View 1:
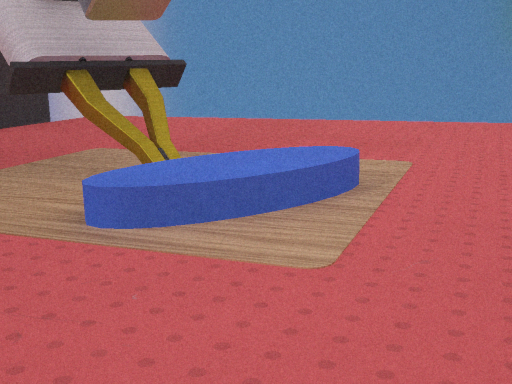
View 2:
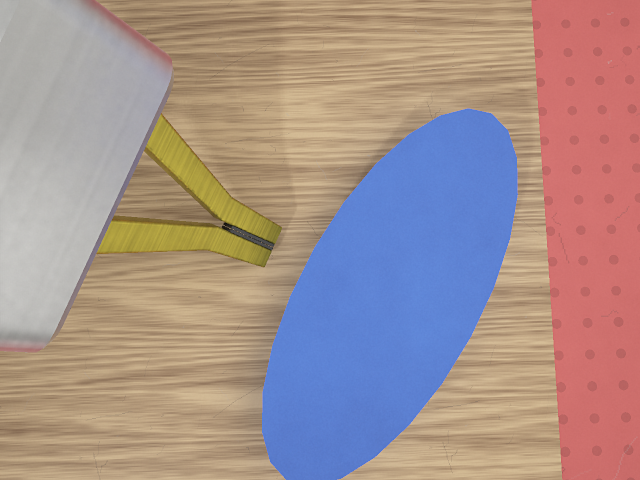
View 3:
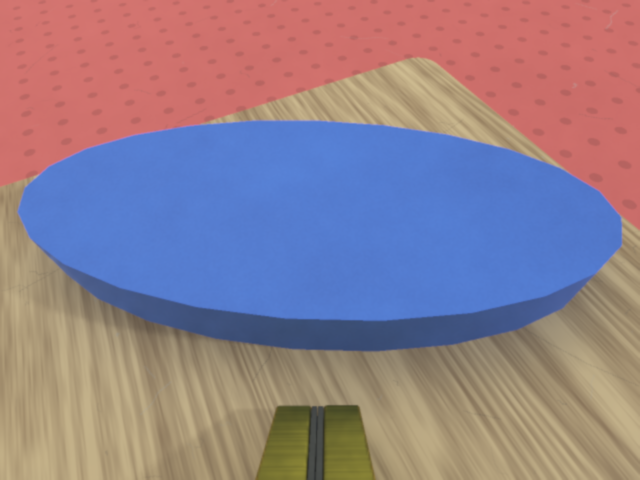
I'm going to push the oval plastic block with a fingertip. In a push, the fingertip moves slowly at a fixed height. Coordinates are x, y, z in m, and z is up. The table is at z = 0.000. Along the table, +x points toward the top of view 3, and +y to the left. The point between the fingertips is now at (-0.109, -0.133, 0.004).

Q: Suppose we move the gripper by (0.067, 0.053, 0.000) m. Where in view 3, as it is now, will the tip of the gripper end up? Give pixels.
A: (160, 207)

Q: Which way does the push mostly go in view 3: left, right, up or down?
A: up

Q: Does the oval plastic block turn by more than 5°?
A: Yes.

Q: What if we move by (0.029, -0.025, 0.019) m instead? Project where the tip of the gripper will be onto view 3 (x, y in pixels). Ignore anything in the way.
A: (422, 272)

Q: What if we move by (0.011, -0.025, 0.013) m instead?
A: (429, 357)
